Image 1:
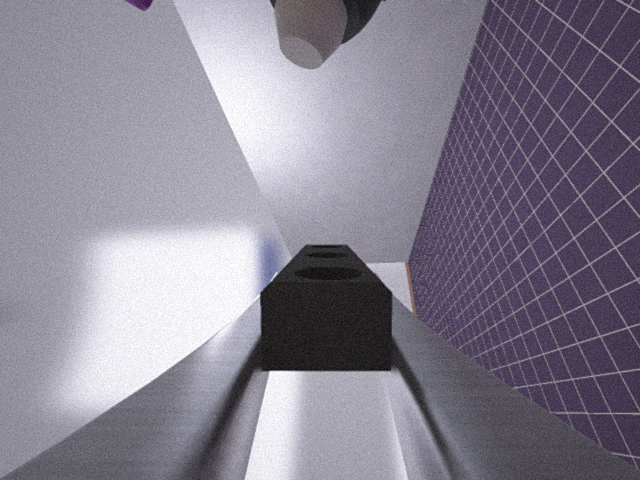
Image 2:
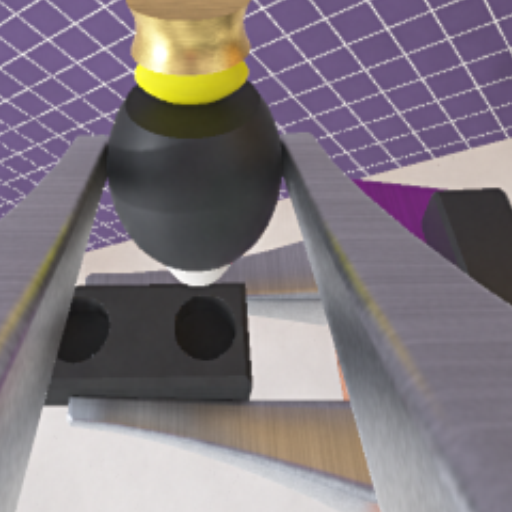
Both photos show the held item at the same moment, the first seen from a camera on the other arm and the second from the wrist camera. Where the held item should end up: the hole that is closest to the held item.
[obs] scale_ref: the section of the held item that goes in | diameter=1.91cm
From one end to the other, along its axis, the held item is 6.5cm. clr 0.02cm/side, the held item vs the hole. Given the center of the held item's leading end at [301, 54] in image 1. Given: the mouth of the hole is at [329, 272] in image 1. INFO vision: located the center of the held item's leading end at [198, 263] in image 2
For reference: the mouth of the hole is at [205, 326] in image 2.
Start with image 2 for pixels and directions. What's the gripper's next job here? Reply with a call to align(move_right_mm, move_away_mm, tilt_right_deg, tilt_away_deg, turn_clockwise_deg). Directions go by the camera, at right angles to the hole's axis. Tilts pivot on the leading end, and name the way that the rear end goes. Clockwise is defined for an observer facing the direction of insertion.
align(1.9, 7.9, 2, -17, 0)
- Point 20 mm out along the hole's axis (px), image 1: [329, 201]
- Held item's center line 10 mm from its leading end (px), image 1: [311, 17]
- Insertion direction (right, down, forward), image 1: [0.00, 1.00, 0.08]
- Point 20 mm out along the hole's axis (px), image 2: [205, 300]
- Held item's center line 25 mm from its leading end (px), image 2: [195, 177]
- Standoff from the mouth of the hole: 59.9 mm
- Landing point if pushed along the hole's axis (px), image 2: [199, 353]
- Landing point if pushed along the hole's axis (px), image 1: [302, 270]
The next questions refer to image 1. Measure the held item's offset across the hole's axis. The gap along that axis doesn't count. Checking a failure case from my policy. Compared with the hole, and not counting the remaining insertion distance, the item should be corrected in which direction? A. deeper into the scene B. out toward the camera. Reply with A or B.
B
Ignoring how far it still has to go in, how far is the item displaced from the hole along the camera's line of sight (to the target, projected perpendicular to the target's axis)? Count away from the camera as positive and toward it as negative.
+2.4 mm
